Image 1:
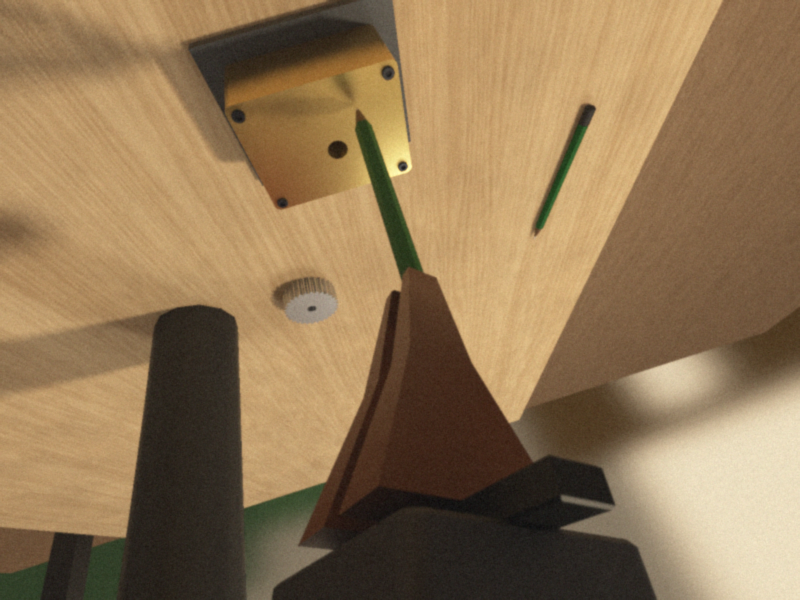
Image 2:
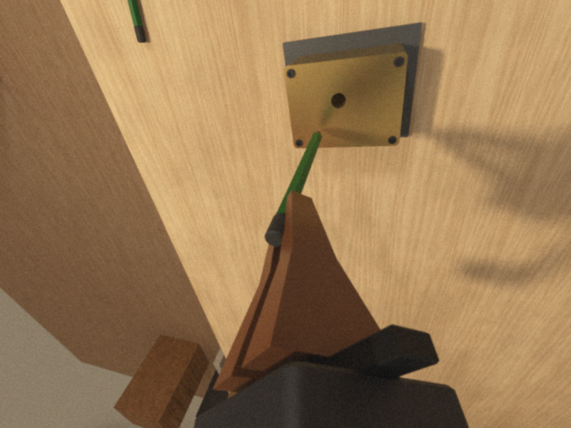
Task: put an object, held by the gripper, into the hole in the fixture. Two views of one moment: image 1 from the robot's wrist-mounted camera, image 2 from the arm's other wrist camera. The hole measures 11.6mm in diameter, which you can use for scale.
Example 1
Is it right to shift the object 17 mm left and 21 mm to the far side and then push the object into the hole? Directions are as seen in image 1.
No. Swing the object's tail end 2 degrees right and 3 degrees to the near side, pivoting on its leading end. Then make that move, and push it straight in.
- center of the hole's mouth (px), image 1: (337, 149)
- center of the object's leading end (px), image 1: (356, 107)
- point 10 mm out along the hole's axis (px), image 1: (340, 159)
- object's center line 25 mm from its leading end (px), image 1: (365, 135)
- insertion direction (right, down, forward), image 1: [-0.26, -0.77, 0.58]
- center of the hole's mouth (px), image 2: (338, 100)
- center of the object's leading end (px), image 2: (319, 129)
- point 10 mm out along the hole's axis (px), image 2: (336, 104)
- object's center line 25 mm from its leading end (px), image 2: (315, 140)
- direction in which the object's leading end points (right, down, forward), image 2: [0.24, -0.54, 0.81]
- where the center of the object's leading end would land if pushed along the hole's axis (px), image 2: (320, 128)
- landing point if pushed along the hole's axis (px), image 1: (355, 105)

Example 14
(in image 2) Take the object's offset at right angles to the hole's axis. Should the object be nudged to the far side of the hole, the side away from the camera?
No
